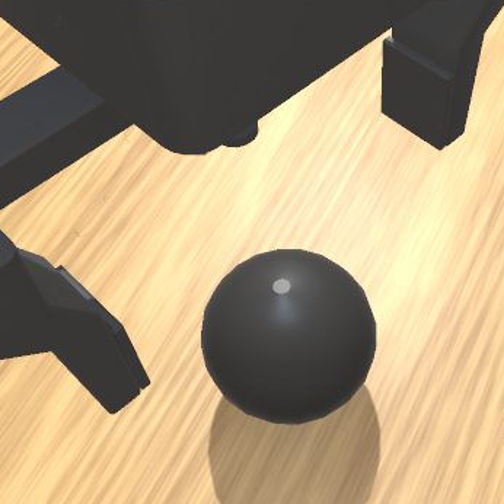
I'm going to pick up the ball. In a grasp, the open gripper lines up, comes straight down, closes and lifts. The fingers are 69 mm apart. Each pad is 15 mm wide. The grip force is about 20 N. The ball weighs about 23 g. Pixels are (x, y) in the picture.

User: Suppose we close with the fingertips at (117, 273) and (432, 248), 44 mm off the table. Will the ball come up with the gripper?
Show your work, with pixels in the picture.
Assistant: Way in: clear.
Between the pads: nothing. They close 2 mm short of it.
Answer: No
